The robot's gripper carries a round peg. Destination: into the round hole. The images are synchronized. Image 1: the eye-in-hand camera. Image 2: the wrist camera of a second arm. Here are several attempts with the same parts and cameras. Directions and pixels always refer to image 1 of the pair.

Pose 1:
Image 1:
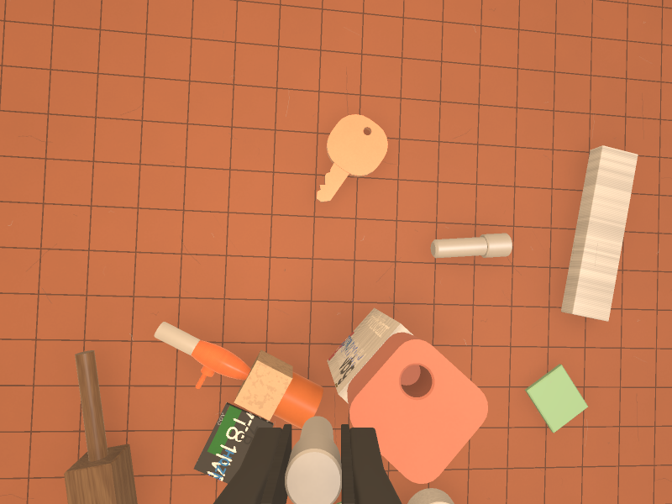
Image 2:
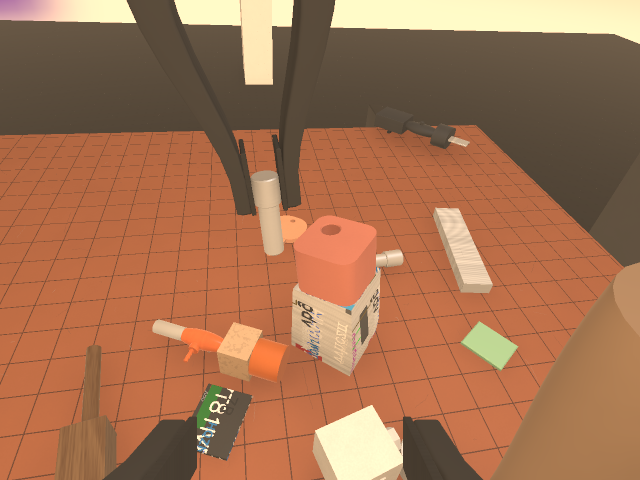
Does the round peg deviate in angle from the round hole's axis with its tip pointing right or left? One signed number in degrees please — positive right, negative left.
-2
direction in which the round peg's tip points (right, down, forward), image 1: [-0.03, 0.19, 0.98]
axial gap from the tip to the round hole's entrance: 2.5 mm

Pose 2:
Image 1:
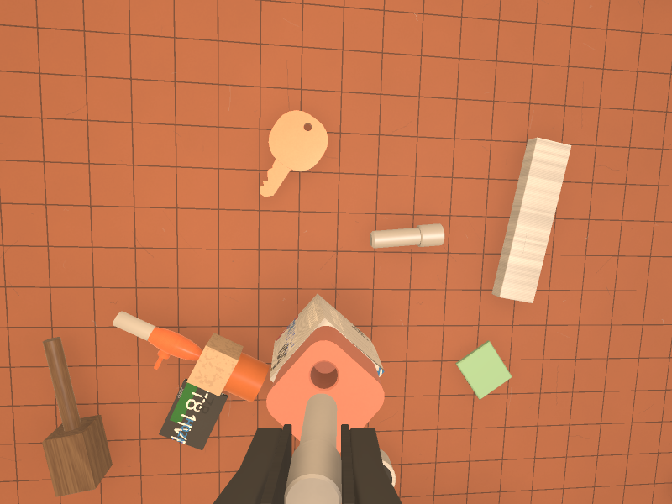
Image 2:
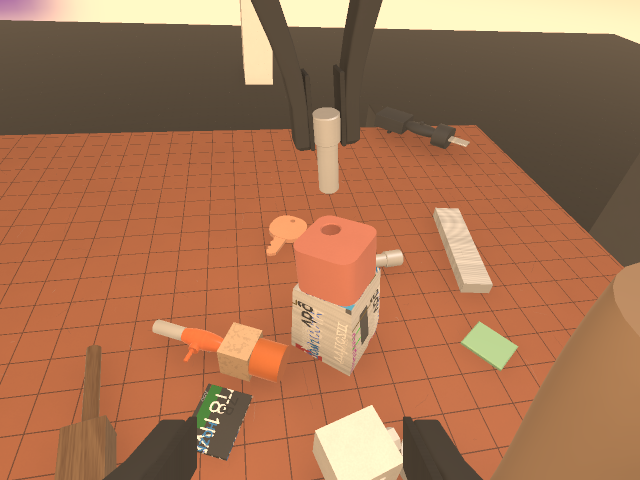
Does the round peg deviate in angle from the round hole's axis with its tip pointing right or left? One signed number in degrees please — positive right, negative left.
0
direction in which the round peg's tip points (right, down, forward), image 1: [0.01, -0.12, 0.99]
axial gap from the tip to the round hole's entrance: 22.6 mm
